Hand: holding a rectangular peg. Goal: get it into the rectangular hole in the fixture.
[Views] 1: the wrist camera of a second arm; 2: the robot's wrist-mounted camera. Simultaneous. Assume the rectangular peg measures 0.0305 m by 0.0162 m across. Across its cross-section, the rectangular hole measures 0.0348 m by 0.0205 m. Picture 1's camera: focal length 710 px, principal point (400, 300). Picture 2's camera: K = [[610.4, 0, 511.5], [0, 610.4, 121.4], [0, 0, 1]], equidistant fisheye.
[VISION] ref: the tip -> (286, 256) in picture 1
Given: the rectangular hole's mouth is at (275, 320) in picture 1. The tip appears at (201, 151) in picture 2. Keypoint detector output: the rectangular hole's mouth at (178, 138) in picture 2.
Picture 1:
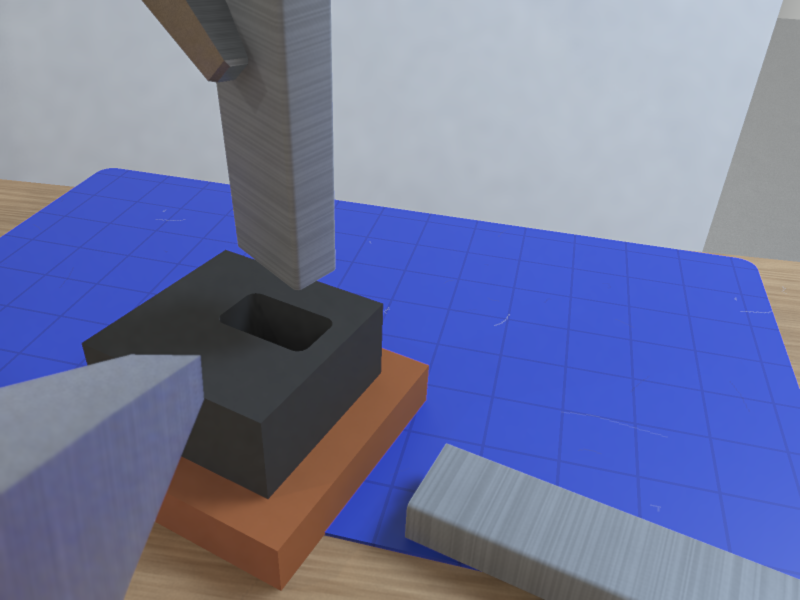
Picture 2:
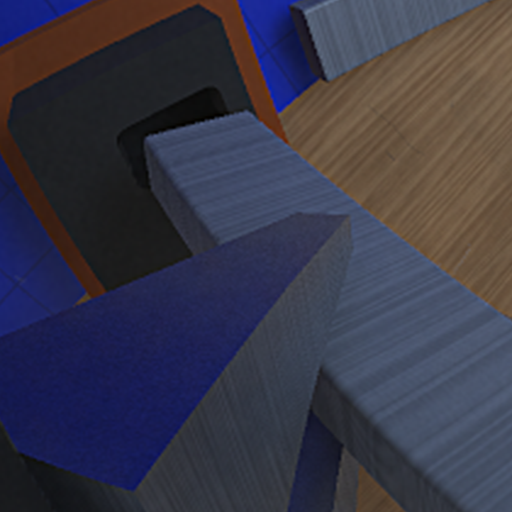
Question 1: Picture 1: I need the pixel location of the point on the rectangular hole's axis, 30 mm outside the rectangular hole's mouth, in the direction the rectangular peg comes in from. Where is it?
(270, 241)
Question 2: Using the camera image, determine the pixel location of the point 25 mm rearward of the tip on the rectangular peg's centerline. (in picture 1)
(280, 188)
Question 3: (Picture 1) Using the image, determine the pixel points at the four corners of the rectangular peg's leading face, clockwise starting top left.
(235, 244), (276, 224), (338, 268), (297, 292)
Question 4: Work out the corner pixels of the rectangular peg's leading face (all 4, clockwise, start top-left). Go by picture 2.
(142, 137), (251, 109), (255, 163), (152, 194)
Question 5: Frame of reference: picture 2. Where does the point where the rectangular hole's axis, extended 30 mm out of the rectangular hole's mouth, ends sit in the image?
(201, 176)
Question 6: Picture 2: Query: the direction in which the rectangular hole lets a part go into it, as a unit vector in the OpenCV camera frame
[-0.65, -0.30, 0.70]
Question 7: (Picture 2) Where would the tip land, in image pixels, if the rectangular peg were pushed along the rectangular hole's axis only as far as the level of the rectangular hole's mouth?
(182, 123)
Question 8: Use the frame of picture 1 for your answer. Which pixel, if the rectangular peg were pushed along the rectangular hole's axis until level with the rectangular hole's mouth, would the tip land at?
(289, 318)
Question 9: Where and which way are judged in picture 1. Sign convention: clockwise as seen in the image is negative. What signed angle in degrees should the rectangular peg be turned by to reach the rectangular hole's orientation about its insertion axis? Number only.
16
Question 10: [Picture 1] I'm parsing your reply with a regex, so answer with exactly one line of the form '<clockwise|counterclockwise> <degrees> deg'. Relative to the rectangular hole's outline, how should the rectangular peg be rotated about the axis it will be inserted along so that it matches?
counterclockwise 16 deg
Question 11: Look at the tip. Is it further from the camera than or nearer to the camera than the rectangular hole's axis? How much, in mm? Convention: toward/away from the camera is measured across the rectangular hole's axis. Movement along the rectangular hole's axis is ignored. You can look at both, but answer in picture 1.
1 mm further
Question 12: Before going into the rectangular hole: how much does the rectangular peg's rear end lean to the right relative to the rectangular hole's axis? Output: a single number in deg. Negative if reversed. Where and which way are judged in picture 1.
-1
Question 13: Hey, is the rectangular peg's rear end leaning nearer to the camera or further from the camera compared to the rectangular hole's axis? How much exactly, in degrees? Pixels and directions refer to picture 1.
8 degrees nearer
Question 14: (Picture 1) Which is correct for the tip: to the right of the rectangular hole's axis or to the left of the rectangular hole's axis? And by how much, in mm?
5 mm right
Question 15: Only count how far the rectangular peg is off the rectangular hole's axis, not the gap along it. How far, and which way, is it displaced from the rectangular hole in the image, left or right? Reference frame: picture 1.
5 mm right
